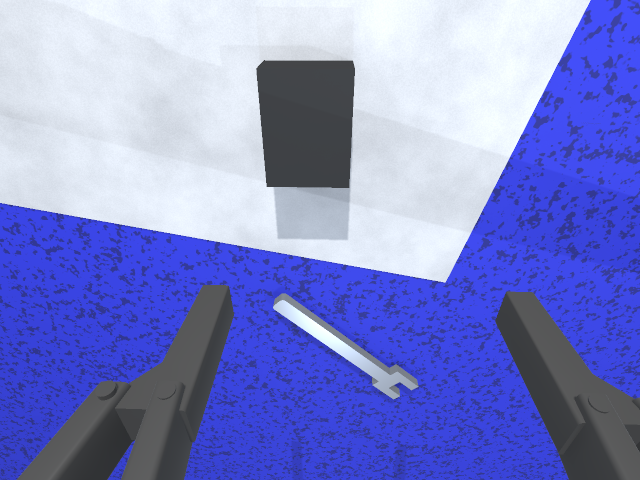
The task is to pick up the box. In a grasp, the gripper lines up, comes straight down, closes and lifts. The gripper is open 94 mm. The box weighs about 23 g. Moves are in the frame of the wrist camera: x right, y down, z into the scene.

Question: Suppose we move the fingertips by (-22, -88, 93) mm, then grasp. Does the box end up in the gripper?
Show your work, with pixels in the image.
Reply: Open fingertips: (232, 129) and (389, 131)
Their height above the table: 17 mm
Way in: clear.
The fingers overlap it by 9 mm from their tips.
Width at the pads: 51 mm
Once gripped, the pads press on it head-on.
Weight: about 23 g
Center of mass: (308, 126), 1 mm horizontally from the middle of where it's gripped
The pads can hold that.
Answer: Yes.

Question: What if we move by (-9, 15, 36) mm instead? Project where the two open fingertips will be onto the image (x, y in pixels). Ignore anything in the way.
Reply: (231, 321) and (441, 327)

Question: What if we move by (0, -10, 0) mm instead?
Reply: (231, 273) and (500, 279)
